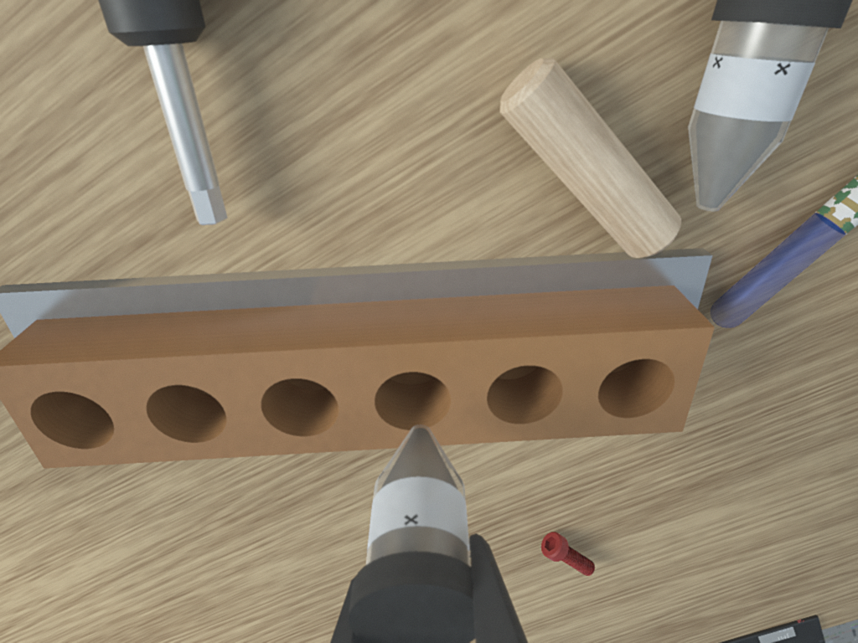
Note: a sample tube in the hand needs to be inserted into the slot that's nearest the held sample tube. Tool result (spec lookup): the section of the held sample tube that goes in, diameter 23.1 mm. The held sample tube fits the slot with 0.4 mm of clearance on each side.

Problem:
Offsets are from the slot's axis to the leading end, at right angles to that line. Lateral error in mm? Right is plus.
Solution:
2 mm

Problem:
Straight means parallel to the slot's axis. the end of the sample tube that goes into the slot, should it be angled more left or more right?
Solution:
left

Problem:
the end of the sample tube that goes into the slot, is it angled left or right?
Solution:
right
